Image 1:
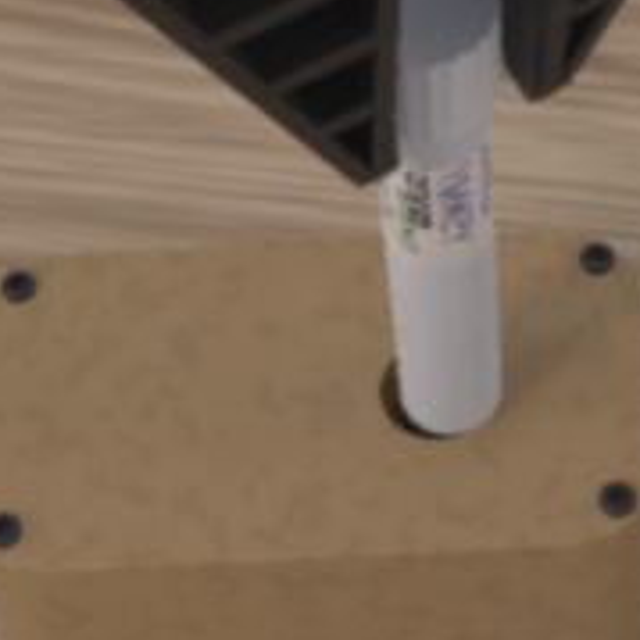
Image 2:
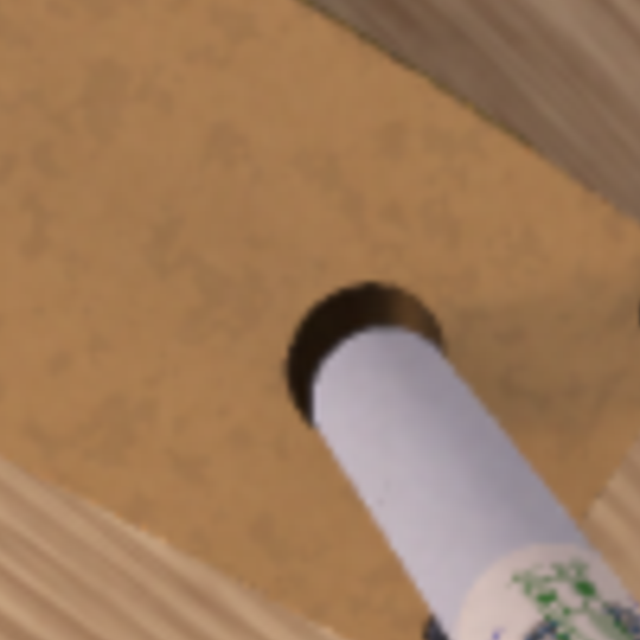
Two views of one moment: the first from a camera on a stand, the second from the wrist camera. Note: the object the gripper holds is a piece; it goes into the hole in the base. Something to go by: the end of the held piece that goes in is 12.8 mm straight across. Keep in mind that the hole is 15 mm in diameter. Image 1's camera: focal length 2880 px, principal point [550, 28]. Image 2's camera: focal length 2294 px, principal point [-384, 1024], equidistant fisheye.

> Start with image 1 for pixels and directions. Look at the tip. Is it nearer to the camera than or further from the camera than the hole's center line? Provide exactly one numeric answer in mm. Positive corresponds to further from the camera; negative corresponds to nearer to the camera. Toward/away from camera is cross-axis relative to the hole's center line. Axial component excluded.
-1.4

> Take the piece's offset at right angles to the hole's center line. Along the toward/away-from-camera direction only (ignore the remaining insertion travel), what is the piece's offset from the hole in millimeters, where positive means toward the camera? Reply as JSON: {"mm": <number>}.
{"mm": 1.4}

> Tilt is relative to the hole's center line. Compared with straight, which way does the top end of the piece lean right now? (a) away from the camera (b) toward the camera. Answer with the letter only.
b

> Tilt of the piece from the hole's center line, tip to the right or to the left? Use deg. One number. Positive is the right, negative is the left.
+0.8
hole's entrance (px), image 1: [437, 389]
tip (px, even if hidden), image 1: [451, 392]
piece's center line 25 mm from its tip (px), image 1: [444, 297]
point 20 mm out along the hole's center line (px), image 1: [432, 305]
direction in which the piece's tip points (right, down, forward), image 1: [0.01, 0.57, 0.82]
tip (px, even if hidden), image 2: [379, 392]
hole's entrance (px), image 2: [366, 364]
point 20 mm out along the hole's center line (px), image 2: [445, 444]
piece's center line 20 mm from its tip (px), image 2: [447, 487]
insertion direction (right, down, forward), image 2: [-0.03, -0.57, 0.82]
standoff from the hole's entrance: 1.5 mm
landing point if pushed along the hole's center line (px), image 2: [374, 387]
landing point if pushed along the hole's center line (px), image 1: [451, 398]

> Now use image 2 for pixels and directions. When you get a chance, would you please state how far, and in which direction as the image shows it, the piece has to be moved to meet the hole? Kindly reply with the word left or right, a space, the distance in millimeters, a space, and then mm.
left 1.0 mm

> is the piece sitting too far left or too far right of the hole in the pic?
too far right
